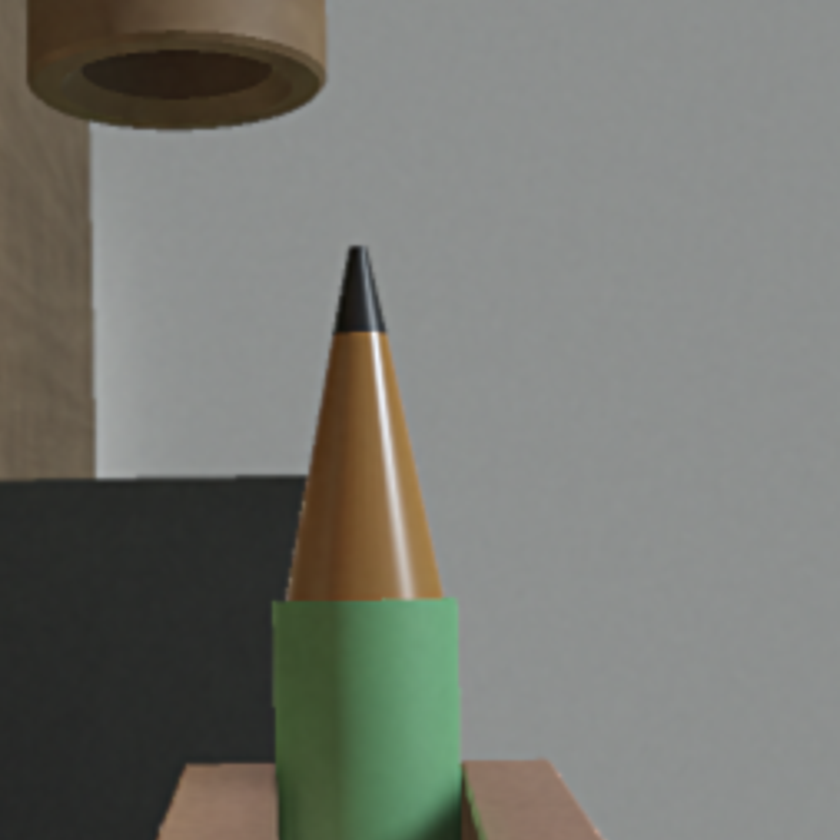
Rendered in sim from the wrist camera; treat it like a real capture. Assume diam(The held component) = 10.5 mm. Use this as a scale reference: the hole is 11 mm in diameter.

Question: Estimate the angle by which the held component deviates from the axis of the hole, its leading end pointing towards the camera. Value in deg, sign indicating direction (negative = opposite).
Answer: 6
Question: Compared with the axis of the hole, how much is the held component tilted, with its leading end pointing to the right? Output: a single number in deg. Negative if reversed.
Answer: 0
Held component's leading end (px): (357, 247)
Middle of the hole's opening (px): (177, 88)
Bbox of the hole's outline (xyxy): [80, 56, 272, 117]
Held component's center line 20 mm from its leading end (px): (364, 599)
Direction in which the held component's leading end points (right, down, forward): [-0.02, -1.00, 0.00]
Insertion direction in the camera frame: [-0.02, -0.99, 0.11]
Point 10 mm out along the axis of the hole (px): (179, 259)
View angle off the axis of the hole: 72°
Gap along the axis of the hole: 9.5 mm
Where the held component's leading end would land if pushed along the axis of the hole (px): (354, 84)
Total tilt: 6°
